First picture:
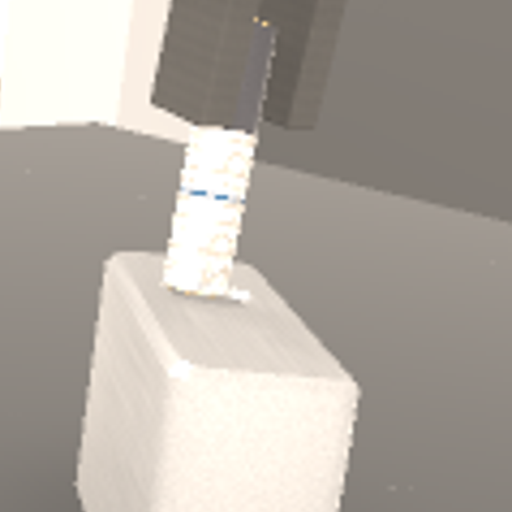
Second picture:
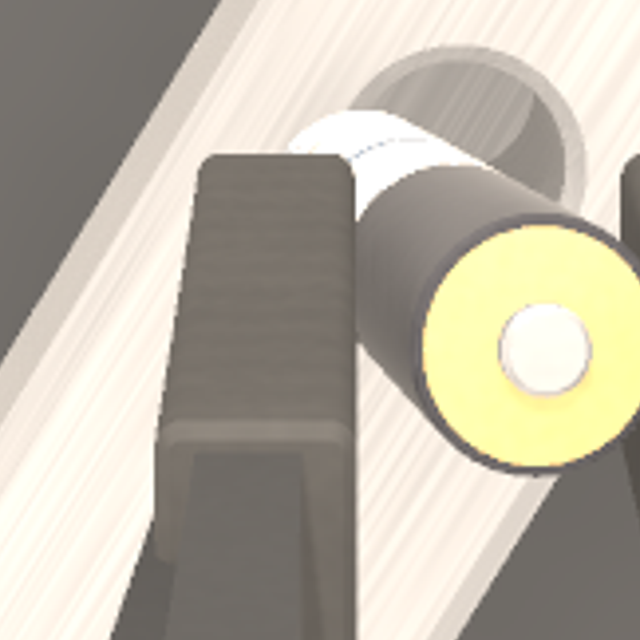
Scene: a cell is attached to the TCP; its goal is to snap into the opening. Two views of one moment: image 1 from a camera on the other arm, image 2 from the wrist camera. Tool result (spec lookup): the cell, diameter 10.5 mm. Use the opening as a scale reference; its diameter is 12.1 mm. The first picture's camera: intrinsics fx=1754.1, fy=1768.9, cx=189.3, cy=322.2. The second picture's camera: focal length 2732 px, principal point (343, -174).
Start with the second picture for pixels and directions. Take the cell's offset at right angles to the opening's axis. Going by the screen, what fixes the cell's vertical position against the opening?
Bring it higher

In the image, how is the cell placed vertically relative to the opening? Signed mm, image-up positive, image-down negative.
-1.6 mm

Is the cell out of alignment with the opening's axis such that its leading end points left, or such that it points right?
left

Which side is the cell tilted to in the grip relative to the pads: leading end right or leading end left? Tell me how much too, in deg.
left, 9.0°

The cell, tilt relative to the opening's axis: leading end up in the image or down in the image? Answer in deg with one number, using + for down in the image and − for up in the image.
5.9

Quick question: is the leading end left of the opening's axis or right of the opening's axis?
left

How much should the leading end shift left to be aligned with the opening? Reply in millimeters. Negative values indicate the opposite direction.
-5.5
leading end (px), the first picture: (193, 292)
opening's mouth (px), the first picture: (211, 293)
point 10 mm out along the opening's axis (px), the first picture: (220, 234)
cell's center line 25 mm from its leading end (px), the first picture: (222, 138)
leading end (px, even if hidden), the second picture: (359, 203)
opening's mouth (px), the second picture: (459, 171)
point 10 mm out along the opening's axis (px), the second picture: (467, 213)
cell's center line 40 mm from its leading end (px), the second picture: (518, 328)
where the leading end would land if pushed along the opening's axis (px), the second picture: (359, 199)
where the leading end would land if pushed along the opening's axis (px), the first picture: (192, 298)
